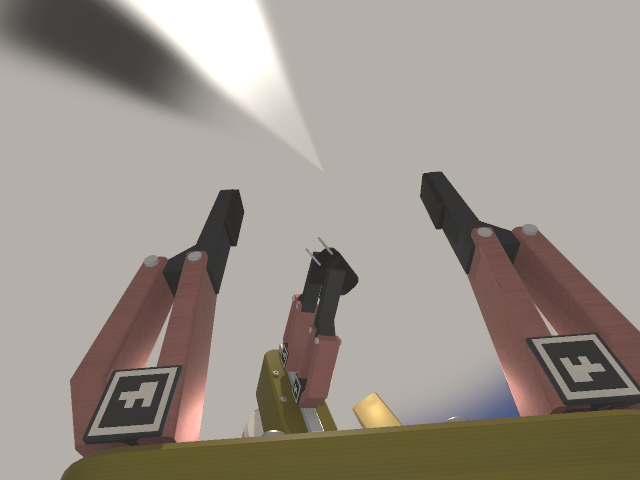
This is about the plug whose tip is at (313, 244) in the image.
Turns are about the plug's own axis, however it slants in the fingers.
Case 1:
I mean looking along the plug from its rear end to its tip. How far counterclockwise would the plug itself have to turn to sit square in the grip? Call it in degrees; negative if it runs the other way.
2
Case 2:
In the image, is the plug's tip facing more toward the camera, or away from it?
toward
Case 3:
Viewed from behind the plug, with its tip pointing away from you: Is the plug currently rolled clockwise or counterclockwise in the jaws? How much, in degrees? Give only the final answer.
2° clockwise
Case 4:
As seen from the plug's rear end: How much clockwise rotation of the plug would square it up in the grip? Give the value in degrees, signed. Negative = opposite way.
-2
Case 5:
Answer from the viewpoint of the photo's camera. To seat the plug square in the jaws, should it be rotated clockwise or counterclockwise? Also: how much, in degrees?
2° clockwise
